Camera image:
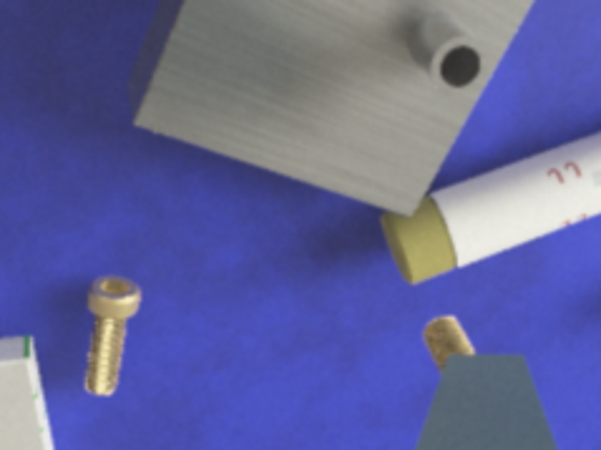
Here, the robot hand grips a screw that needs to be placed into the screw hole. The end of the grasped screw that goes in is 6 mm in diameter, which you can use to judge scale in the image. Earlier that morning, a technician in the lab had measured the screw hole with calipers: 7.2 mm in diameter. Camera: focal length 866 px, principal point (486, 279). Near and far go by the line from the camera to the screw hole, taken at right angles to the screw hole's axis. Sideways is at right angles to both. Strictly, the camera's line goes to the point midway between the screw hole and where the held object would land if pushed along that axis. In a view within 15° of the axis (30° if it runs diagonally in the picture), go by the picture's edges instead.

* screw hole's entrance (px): (460, 66)
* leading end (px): (440, 330)
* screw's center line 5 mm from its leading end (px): (451, 350)
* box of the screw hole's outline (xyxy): [439, 45, 480, 87]
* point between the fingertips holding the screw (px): (486, 399)
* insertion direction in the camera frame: [-0.38, -0.55, 0.74]
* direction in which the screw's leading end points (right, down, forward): [-0.36, -0.57, 0.74]
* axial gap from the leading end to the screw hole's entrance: 28.7 mm
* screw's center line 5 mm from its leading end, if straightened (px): (451, 350)
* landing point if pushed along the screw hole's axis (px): (386, 234)
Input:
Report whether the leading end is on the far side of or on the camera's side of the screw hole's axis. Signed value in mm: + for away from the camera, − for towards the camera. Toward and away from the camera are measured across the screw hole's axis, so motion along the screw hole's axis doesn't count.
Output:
18.6
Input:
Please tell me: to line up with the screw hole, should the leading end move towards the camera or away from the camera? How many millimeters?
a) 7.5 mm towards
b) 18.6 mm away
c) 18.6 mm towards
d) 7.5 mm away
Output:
c
